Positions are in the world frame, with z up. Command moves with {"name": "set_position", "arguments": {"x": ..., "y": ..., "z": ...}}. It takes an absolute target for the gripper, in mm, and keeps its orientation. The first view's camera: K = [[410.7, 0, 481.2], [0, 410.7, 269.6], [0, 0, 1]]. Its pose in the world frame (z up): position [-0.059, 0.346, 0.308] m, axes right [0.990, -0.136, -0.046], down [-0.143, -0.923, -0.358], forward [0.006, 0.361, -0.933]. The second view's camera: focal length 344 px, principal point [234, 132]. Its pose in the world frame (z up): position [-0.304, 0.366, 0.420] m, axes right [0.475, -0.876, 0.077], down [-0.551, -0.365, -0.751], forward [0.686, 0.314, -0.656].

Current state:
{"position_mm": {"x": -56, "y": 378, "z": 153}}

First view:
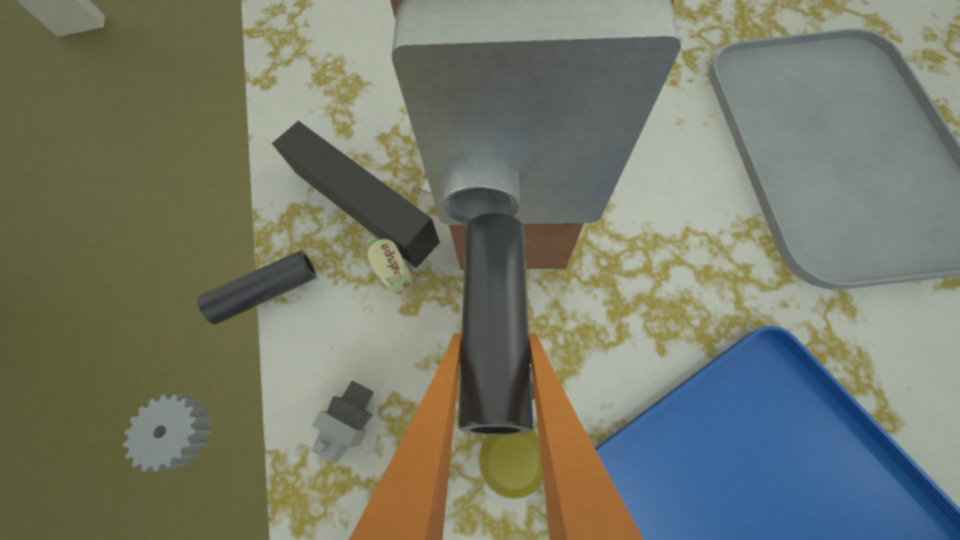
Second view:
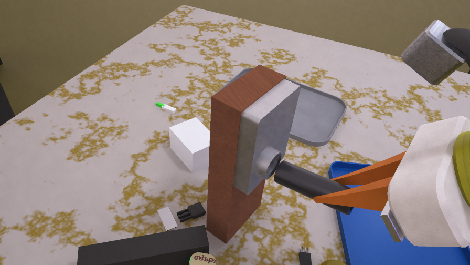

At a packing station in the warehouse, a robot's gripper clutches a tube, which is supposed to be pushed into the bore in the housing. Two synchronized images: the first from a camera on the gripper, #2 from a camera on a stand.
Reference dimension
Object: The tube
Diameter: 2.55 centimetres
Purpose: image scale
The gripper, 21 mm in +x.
{"name": "set_position", "arguments": {"x": -35, "y": 378, "z": 153}}
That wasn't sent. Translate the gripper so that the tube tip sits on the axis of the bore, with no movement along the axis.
{"name": "set_position", "arguments": {"x": -62, "y": 379, "z": 162}}
